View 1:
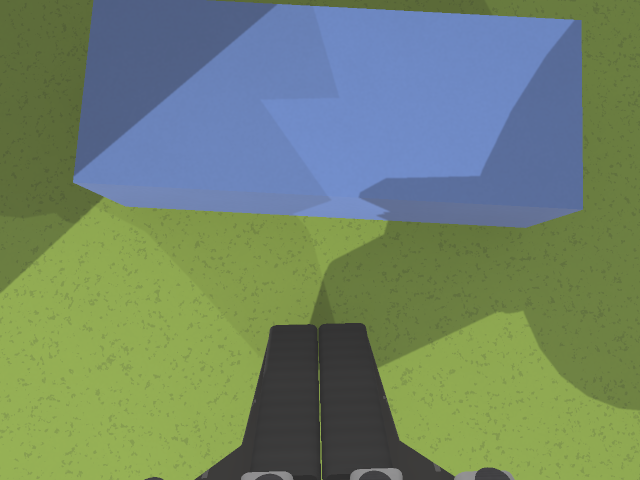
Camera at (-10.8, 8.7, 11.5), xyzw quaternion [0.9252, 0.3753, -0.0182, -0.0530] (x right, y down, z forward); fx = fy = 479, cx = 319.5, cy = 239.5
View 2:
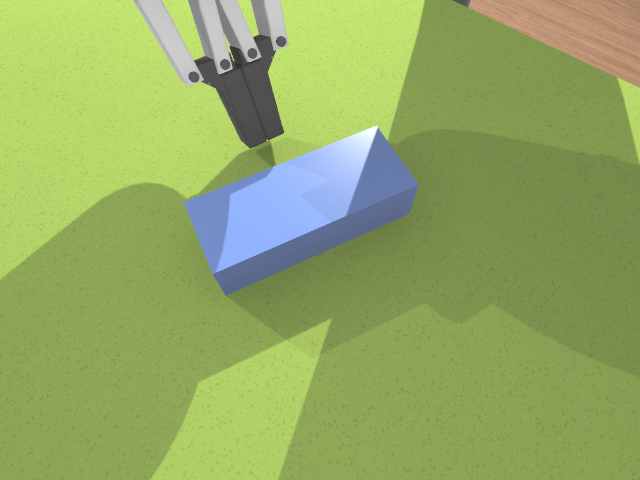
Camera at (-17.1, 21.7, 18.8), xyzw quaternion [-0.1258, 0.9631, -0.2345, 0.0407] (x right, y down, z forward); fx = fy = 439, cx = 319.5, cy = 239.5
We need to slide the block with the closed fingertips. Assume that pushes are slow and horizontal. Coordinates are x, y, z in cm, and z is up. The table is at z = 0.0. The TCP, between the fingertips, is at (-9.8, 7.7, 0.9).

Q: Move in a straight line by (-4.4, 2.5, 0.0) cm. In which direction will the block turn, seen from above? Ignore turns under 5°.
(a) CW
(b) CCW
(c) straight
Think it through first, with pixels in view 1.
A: The push goes from (318, 360) to (255, 142).
In view 1, it goes mostly up.
The center of mass is at (331, 122). Projected to the push's height, it's at (330, 127).
The push's line passes left of the center of mass.
Pushing up, left of the center of mass, turns it clockwise.
Answer: a
